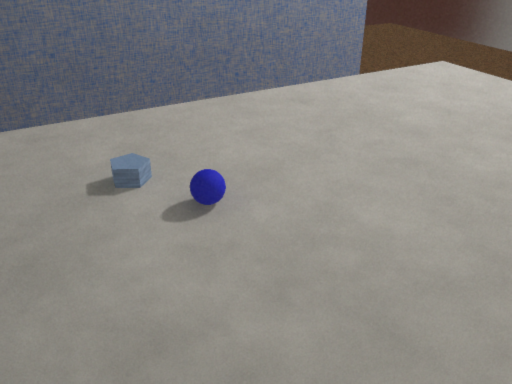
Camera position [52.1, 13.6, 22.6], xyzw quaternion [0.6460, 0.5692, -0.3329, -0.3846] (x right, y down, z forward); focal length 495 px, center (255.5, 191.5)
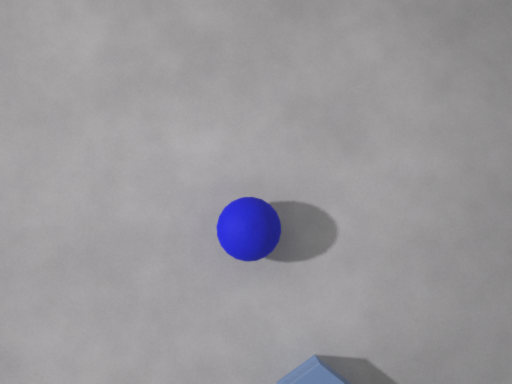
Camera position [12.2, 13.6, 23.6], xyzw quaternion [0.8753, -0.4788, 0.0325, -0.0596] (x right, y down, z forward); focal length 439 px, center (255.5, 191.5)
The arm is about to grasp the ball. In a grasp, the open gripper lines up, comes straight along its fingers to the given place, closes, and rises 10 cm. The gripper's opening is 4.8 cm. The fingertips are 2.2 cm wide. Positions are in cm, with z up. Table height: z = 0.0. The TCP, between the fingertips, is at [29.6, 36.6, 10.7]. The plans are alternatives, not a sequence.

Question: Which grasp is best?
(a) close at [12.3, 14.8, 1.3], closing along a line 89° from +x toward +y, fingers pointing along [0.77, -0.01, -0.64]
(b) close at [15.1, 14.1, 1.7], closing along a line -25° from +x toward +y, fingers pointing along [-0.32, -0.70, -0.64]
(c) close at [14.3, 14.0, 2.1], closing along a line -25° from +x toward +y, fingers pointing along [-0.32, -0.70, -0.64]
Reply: (a)

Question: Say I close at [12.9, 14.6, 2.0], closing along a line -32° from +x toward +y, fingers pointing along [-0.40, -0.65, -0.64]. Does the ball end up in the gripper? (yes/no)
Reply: yes

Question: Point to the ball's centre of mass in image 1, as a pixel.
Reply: [207, 186]
